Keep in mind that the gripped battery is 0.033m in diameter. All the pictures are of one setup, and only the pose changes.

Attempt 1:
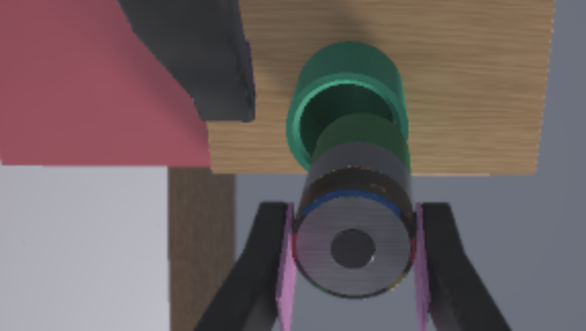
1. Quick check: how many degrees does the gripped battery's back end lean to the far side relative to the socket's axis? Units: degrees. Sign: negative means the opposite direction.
-4

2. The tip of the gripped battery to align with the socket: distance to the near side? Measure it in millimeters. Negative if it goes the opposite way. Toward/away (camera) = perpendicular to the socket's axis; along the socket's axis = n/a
5.9

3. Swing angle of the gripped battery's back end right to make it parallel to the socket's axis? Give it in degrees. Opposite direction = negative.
2
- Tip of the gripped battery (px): (362, 158)
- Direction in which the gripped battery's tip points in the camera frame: [0.00, -0.39, 0.92]

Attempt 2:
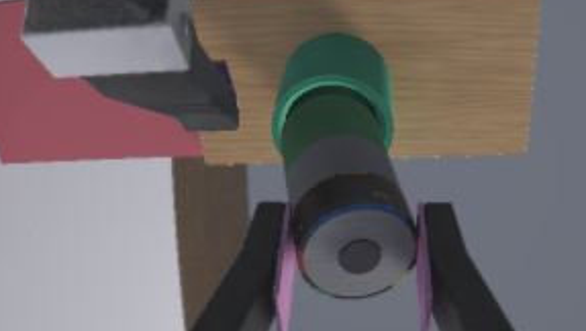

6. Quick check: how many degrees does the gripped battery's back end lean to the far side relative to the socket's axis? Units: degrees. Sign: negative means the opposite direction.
-1

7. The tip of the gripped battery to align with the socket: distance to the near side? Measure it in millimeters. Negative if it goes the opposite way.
-3.4

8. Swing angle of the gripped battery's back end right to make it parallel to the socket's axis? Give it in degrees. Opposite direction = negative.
-10
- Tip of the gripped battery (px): (329, 137)
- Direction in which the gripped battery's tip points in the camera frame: [-0.21, -0.54, 0.81]

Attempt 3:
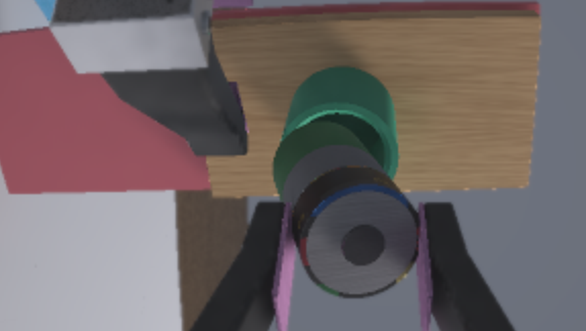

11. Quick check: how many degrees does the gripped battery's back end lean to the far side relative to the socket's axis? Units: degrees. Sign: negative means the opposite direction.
-10

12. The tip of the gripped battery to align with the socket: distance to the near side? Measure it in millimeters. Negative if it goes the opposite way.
-1.9

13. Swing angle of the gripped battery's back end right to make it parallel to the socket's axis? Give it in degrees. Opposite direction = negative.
-13
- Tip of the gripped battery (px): (319, 167)
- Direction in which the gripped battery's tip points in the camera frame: [-0.28, -0.33, 0.90]
